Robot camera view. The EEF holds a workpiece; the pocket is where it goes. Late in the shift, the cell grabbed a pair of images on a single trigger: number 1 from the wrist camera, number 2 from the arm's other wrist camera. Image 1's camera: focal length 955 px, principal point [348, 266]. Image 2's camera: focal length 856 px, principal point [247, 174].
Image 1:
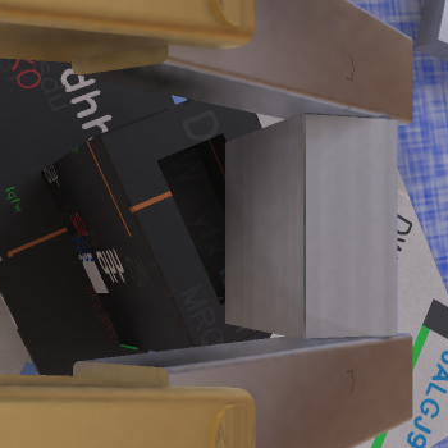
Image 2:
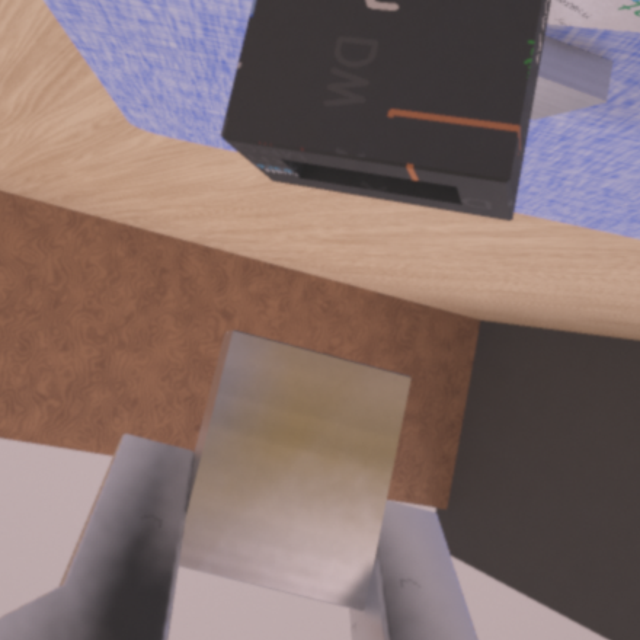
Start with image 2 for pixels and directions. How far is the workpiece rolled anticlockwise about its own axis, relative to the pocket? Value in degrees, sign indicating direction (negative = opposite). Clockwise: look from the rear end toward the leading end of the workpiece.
-24
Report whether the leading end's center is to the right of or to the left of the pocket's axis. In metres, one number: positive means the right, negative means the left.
-0.0027
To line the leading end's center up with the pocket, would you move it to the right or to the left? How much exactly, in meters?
0.0027 m right
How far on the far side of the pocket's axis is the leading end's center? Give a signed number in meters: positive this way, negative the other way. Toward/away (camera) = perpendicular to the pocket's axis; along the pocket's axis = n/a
-0.0033
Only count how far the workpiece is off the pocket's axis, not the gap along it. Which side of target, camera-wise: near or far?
Near.
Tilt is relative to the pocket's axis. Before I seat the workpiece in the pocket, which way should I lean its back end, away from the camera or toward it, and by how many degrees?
Away from the camera, by 3 degrees.
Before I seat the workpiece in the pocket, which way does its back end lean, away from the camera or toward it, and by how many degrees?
Toward the camera, by 3 degrees.
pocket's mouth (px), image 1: [221, 218]
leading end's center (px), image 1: [264, 233]
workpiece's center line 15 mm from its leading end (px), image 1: [310, 230]
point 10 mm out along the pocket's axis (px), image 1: [247, 214]
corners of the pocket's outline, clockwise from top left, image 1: [156, 160], [223, 133], [283, 273], [220, 305]
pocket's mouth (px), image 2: [372, 182]
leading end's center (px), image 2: [314, 353]
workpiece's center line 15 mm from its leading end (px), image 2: [285, 479]
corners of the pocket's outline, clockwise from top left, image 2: [280, 158], [456, 186], [462, 205], [300, 178]
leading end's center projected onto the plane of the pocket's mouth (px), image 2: [352, 172]
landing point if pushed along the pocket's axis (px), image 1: [204, 241]
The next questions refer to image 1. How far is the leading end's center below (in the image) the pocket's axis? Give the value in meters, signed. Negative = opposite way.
+0.0028
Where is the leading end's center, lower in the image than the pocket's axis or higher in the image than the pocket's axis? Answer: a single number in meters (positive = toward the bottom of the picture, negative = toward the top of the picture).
+0.0028
